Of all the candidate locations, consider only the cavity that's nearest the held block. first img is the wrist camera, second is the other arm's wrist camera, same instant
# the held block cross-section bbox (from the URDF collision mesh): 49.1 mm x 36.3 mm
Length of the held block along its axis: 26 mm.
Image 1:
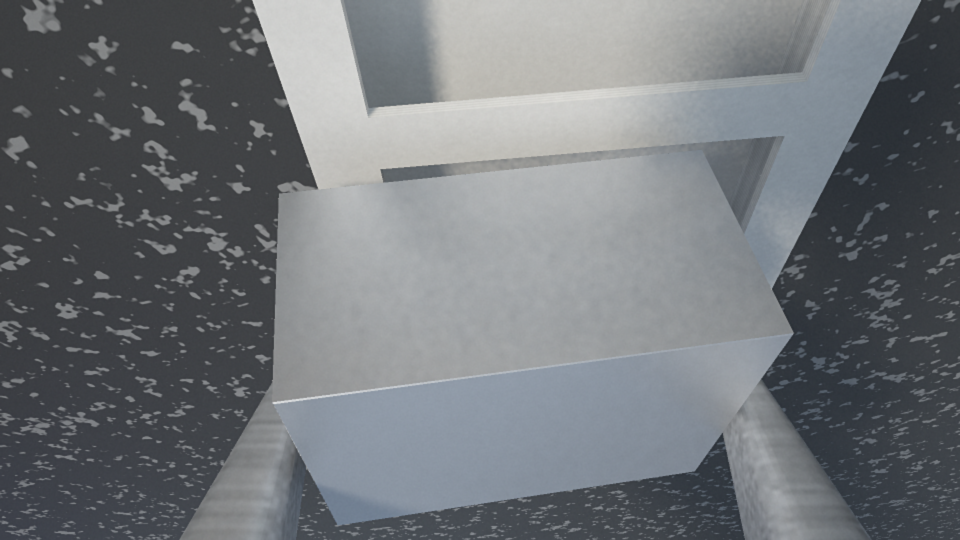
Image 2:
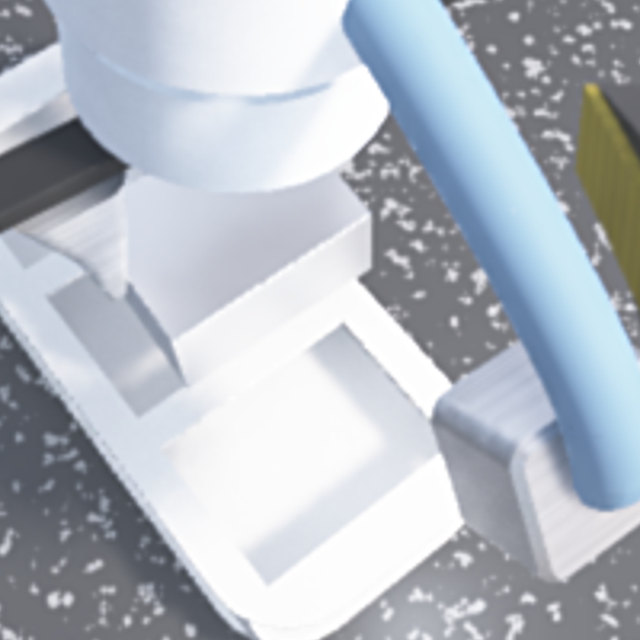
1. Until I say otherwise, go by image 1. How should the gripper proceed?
Tilt the held block's back end 5° left, pivoting on its leading end. Turn it 3° counterclockwise, as seen from its back end. Move the held block 12 mm right and 6 mm away from the camera. Then push it straight in.
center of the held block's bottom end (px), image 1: (492, 265)
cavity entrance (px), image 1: (573, 246)
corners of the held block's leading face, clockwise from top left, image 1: (278, 192), (701, 149), (640, 316), (332, 355)
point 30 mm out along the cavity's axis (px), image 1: (610, 441)
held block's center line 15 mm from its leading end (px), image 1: (512, 361)
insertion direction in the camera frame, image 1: [-0.07, -0.80, 0.60]
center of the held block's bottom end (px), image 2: (236, 266)
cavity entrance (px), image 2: (182, 293)
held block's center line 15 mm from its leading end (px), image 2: (230, 237)
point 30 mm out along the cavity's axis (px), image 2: (175, 227)
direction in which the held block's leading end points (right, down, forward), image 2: [0.06, 0.50, 0.86]
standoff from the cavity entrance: 6 mm
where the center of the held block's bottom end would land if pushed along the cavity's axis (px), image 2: (236, 278)
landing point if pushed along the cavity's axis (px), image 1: (489, 234)
